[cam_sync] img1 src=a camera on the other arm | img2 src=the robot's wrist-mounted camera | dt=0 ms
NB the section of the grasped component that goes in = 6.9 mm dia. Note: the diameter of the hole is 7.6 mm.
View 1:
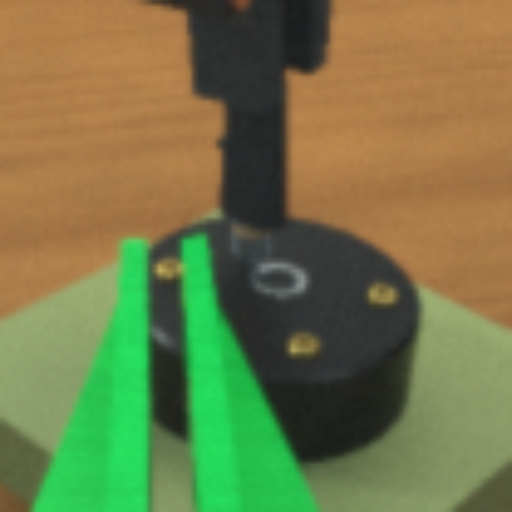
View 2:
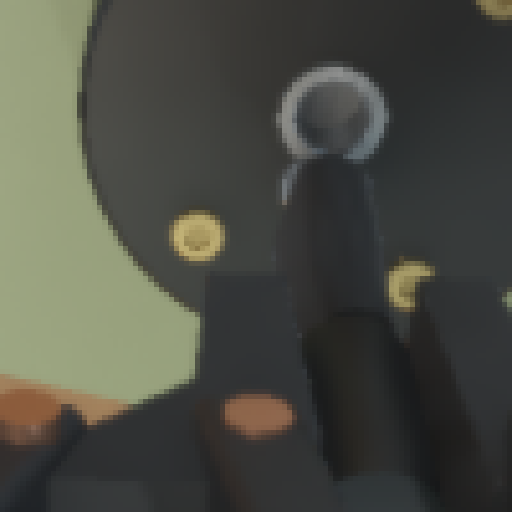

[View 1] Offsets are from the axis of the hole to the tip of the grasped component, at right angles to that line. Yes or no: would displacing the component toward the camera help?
Yes
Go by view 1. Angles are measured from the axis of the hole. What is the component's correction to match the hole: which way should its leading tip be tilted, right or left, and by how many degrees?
Left, 4 degrees
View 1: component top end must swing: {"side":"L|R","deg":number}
{"side":"R","deg":4}
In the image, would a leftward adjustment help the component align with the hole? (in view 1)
No
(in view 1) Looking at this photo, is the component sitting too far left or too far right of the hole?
It's sitting too far left.
